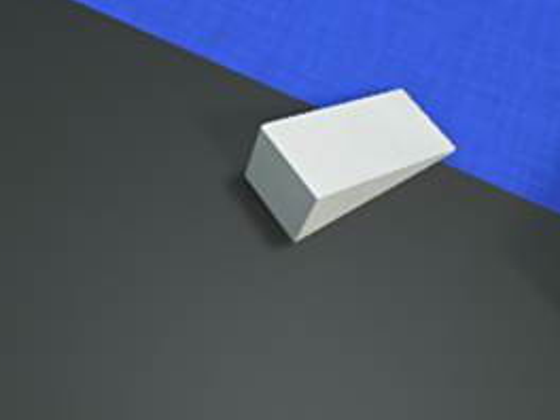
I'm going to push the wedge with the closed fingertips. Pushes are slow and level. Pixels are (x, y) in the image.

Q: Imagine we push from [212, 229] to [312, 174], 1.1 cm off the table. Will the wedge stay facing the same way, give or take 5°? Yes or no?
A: Yes
